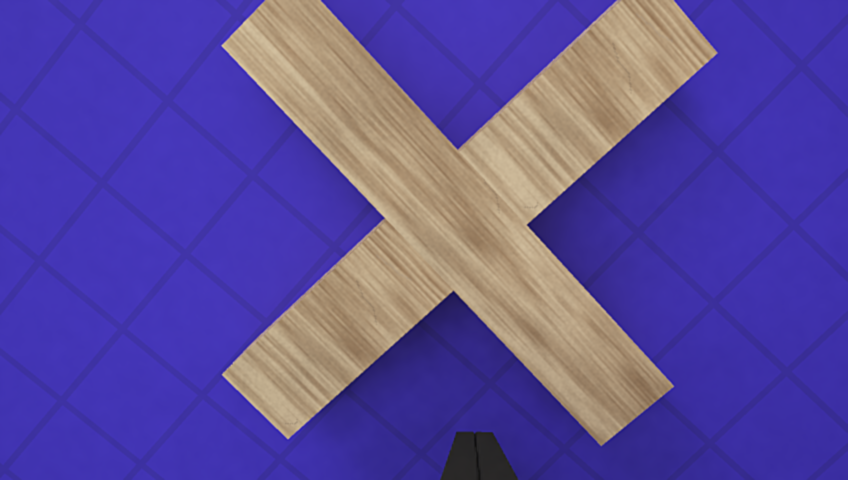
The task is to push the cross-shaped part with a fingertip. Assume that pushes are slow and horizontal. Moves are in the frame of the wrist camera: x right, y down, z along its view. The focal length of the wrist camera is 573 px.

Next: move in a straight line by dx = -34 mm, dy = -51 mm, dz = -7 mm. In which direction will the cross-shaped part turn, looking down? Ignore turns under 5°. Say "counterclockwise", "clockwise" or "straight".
clockwise

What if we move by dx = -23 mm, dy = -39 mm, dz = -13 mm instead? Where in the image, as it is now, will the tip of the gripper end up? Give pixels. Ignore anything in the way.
[373, 284]
